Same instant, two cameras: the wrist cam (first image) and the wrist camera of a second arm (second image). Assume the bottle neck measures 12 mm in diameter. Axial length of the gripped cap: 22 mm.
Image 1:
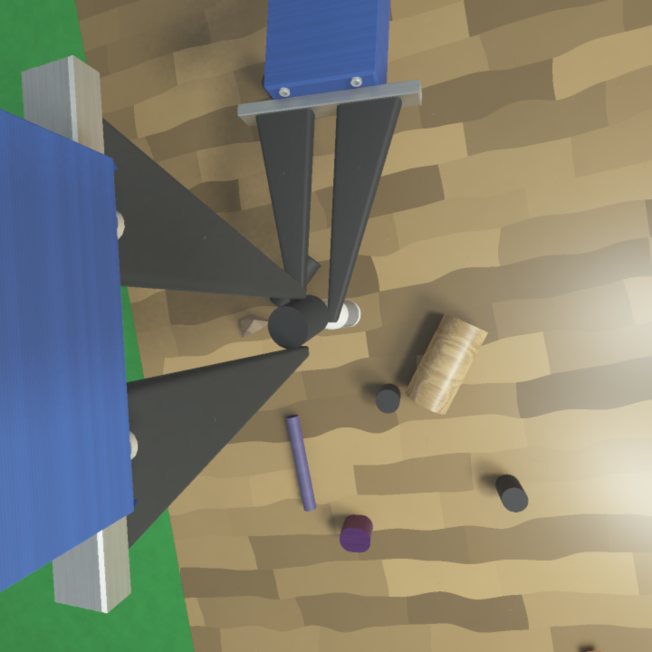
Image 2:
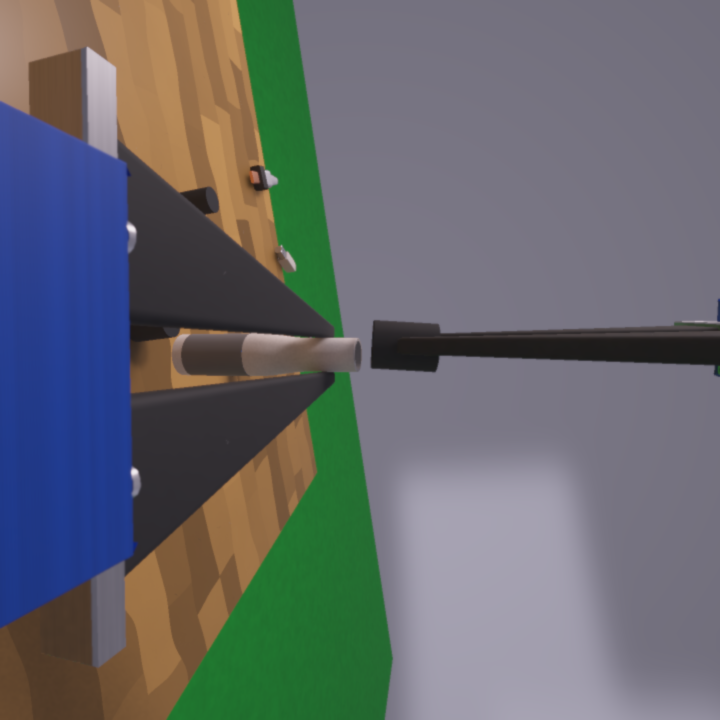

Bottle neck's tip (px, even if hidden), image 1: (306, 314)
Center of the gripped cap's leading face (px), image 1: (310, 314)
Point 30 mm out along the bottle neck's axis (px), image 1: (278, 315)
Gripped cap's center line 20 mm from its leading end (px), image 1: (290, 326)
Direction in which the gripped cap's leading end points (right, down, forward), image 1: [0.36, -0.26, 0.89]
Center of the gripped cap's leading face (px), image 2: (371, 344)
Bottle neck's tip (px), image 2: (358, 354)
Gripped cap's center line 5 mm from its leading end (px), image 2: (386, 345)
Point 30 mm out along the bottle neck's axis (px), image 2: (445, 354)
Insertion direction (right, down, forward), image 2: [-0.97, 0.00, 0.23]
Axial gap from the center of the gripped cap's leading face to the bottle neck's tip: 5 mm
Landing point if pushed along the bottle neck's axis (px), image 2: (358, 344)
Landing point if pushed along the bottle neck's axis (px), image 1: (314, 314)

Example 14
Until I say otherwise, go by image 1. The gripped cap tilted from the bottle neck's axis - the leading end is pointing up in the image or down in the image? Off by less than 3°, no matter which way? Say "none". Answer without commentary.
Up

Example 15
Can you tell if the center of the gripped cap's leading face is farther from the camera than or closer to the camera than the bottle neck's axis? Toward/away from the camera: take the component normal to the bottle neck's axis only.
Closer

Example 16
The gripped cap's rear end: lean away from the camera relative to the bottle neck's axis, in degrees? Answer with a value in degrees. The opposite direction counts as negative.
+4

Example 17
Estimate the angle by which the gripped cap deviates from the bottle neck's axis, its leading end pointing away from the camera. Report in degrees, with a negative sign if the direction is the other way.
-4
